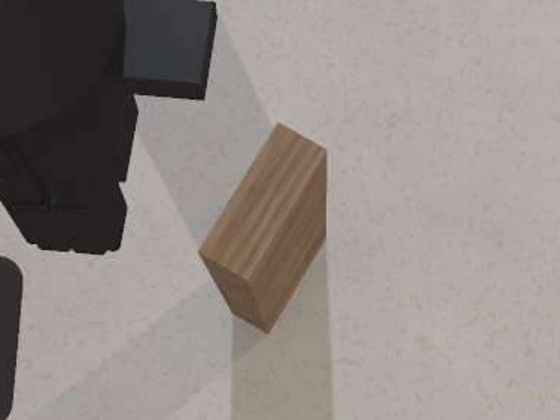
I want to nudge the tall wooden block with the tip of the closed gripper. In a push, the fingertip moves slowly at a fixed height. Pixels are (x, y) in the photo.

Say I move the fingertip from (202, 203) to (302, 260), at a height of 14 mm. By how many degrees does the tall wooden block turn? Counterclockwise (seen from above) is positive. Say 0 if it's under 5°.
-65
